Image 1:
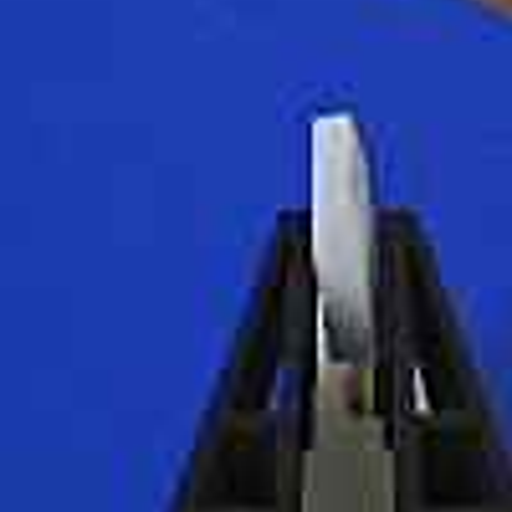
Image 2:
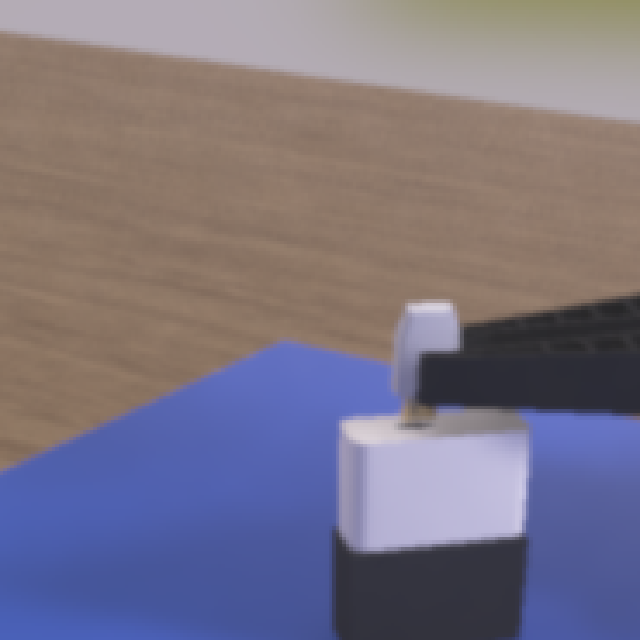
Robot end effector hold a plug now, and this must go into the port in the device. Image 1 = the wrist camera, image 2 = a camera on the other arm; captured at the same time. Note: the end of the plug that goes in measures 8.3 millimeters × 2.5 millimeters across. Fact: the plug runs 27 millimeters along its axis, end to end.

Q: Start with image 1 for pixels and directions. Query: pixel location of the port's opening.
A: (367, 385)
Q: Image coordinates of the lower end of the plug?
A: (361, 372)
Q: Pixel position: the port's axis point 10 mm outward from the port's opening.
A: (374, 306)
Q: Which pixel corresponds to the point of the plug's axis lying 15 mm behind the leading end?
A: (345, 250)
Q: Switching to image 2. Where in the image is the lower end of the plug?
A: (418, 418)
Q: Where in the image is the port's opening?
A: (415, 425)
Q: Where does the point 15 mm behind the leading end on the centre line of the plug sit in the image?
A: (424, 358)
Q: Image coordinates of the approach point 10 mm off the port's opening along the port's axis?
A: (417, 383)
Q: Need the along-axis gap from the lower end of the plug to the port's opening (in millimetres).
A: 2.0
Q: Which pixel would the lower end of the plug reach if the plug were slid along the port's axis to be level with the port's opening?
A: (418, 427)
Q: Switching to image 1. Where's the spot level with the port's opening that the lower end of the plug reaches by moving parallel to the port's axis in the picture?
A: (360, 388)
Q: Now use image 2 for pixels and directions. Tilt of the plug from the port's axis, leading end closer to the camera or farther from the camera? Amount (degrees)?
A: 9° farther
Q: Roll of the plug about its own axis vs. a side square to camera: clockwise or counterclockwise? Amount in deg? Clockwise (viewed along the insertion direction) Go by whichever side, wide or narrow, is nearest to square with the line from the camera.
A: Can't tell exactly from this view: probably between 10° counterclockwise and 54° counterclockwise. A closer look or another angle would help.
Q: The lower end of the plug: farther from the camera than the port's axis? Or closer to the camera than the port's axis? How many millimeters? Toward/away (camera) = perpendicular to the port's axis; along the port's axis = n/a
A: 0.6 mm closer
